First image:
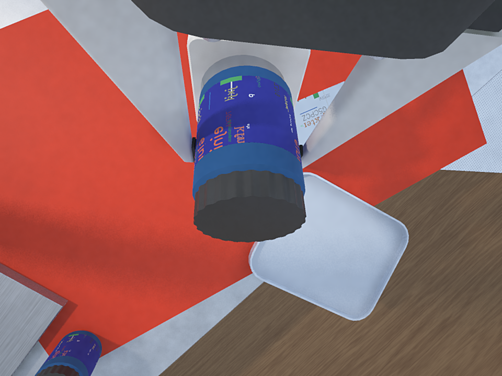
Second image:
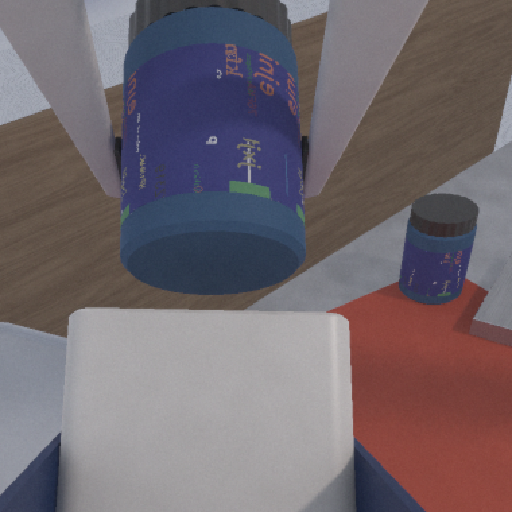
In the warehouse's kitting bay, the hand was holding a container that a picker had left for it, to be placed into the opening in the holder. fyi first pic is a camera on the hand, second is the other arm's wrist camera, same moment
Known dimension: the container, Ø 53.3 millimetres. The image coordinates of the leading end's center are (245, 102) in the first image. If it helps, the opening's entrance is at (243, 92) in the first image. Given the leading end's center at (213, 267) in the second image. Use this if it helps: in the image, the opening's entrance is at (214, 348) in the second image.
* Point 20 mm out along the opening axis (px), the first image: (243, 115)
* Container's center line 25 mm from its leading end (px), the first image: (246, 135)
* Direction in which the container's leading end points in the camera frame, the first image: [-0.03, -0.86, 0.51]
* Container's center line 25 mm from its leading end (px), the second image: (212, 187)
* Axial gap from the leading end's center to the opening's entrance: 21.0 mm
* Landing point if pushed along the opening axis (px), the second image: (212, 337)
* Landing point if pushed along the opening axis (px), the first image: (245, 77)

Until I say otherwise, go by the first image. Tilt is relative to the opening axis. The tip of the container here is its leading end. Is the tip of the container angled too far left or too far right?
Too far left

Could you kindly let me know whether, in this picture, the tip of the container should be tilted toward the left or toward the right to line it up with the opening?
The tip should be tilted toward the right.

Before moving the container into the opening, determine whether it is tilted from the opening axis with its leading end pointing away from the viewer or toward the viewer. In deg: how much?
1° away

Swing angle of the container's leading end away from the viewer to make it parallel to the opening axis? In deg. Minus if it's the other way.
-1

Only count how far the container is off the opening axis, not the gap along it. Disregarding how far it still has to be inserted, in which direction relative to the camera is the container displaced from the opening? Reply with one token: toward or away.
toward

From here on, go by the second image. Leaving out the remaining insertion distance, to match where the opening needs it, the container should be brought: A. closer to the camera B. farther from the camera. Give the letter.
B

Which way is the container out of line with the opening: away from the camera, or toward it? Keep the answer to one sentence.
It is out of line toward the camera.
